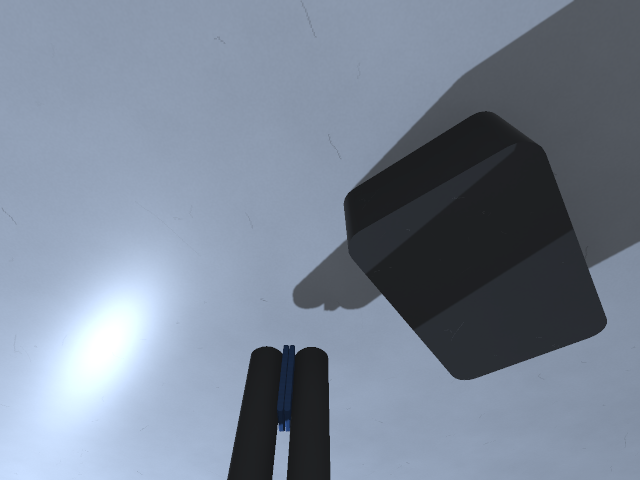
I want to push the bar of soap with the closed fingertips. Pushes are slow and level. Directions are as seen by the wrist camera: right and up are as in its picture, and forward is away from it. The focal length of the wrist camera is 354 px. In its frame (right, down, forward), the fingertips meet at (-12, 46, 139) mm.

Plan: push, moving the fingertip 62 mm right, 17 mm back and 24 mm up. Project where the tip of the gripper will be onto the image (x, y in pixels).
(465, 303)

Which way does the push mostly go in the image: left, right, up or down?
right

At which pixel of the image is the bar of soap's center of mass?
(473, 265)

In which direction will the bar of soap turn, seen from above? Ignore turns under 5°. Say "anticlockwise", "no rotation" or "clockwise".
anticlockwise

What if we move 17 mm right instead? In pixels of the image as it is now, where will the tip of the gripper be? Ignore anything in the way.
(332, 356)

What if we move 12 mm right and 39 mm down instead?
(319, 454)
